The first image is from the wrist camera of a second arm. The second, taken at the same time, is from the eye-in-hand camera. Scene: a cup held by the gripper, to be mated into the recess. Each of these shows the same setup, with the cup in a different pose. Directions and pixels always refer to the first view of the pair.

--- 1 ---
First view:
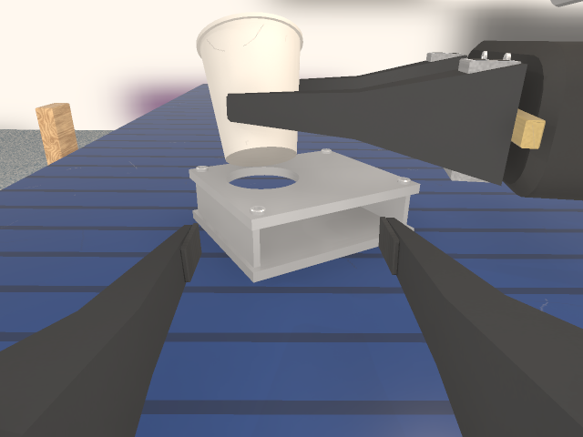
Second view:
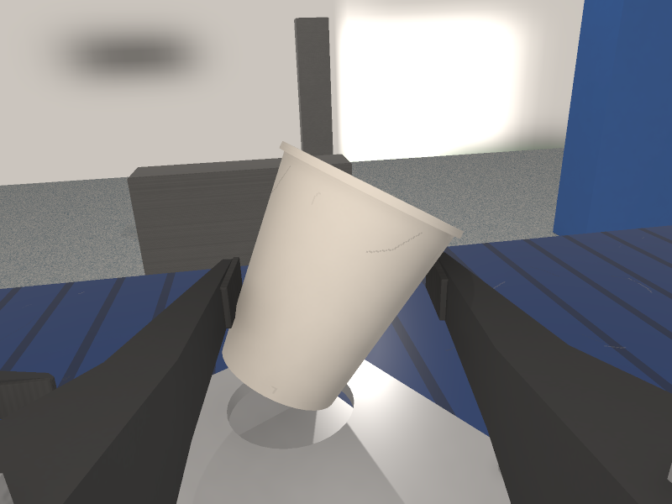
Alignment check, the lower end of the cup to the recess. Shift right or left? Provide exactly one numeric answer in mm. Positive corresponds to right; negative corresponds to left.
+0.5

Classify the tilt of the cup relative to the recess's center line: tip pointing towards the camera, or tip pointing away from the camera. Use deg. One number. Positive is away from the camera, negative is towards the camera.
-30
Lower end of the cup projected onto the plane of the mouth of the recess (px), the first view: (261, 178)
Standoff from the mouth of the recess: 10.9 mm

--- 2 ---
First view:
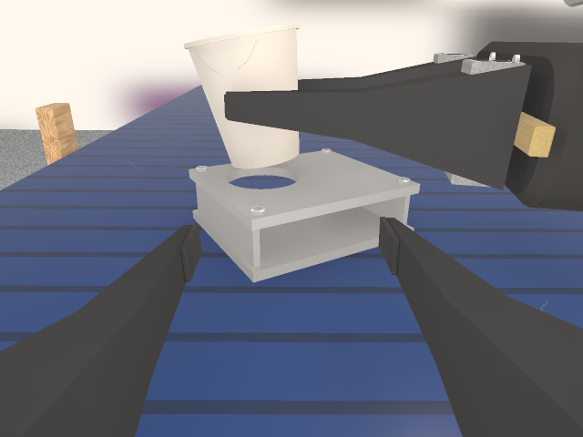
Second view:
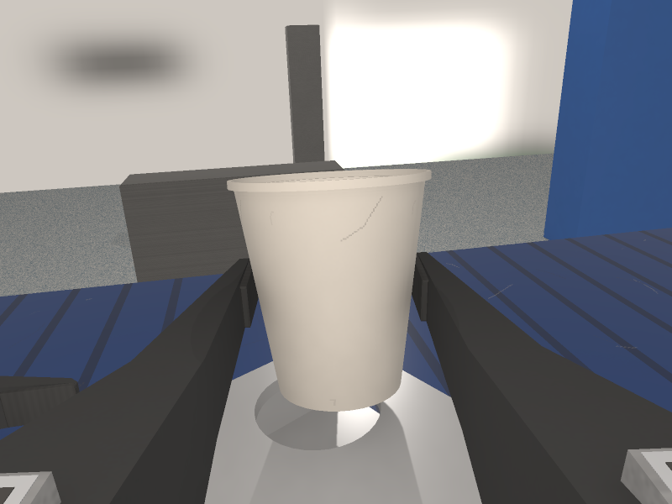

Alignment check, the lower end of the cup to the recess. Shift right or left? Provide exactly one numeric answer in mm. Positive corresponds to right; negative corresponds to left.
-1.7

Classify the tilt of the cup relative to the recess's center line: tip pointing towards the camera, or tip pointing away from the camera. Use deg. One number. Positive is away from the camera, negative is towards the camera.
-1
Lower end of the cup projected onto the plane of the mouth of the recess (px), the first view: (265, 173)
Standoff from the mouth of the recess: 8.1 mm
